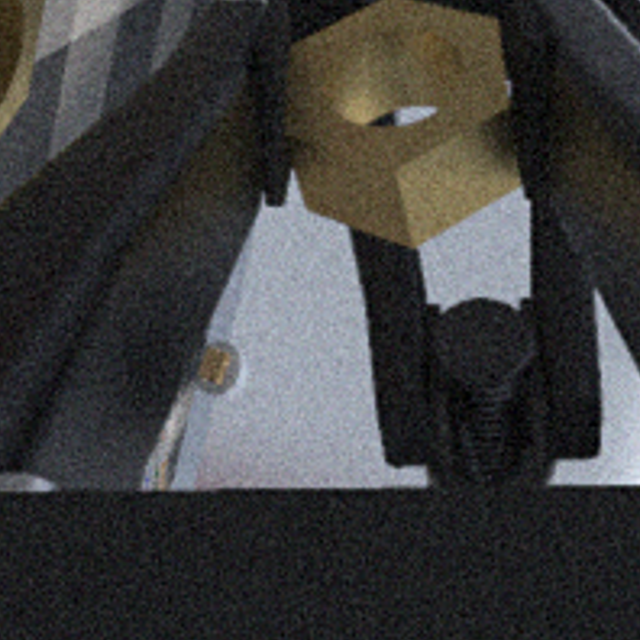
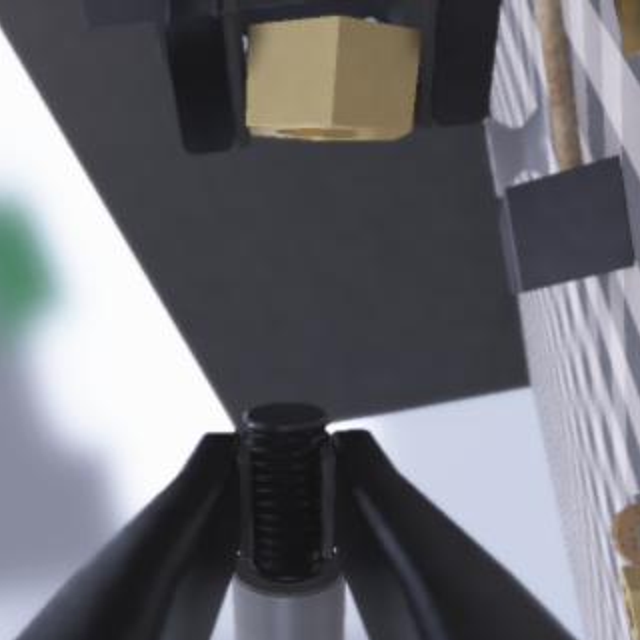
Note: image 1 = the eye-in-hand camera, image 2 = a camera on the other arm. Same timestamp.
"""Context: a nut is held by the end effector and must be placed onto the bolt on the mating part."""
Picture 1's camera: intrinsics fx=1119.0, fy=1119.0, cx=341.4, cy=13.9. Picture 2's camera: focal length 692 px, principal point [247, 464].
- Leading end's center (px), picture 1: [410, 154]
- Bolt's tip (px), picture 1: [482, 337]
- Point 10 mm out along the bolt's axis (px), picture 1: [479, 297]
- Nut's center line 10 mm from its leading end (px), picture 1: [397, 97]
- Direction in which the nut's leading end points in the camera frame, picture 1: [0.19, 0.75, 0.63]
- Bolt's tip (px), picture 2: [285, 413]
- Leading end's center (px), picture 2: [325, 133]
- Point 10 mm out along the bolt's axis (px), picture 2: [284, 359]
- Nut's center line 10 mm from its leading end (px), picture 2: [330, 64]
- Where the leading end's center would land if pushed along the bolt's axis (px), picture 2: [324, 405]
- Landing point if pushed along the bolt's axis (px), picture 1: [435, 367]

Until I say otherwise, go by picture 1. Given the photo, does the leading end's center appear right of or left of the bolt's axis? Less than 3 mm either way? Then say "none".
Left

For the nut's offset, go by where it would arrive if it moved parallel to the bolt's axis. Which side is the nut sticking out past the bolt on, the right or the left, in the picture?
left

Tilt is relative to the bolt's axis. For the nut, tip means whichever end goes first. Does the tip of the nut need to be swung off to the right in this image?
No.

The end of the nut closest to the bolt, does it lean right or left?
It leans right.

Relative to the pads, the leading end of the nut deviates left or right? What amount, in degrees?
8° right

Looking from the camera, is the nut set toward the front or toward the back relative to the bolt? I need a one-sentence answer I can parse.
It is set toward the front.

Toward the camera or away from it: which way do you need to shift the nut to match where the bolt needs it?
Away

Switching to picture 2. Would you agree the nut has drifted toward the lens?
No

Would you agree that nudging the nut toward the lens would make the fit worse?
No

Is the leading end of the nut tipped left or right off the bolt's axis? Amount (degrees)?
4° left

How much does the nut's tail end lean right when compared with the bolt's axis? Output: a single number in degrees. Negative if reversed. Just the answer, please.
4
